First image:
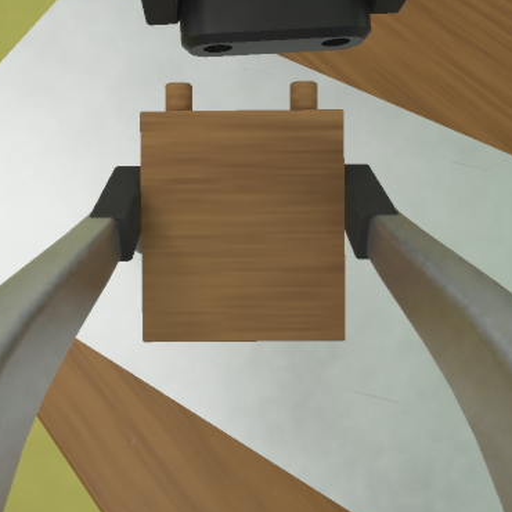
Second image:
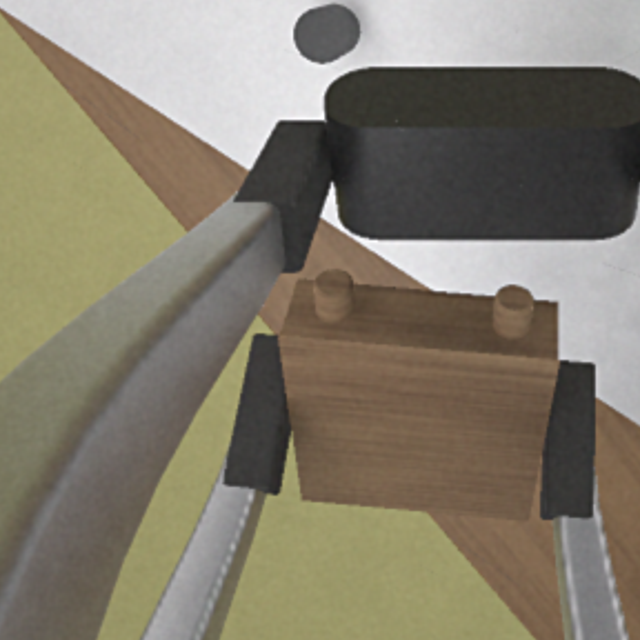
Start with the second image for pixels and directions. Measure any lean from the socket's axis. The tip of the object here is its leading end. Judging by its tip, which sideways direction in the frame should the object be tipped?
Left
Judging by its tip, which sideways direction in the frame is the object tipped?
Right
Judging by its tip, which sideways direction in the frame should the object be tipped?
Left
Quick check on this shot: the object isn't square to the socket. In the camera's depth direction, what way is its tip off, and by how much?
Toward the camera, 2°
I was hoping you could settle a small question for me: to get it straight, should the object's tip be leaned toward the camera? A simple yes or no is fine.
No
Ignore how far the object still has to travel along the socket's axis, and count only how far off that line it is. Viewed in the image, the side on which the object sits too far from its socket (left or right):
Left
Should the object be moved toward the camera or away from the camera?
away from the camera
